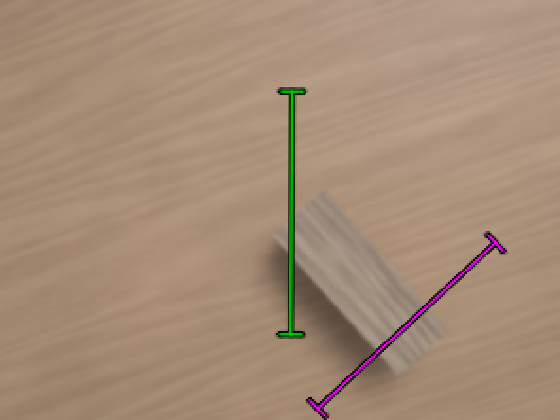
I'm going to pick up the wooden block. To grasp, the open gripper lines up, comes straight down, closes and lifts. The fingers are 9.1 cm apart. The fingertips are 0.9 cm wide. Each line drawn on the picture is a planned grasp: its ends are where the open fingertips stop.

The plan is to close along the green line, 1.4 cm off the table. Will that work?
No
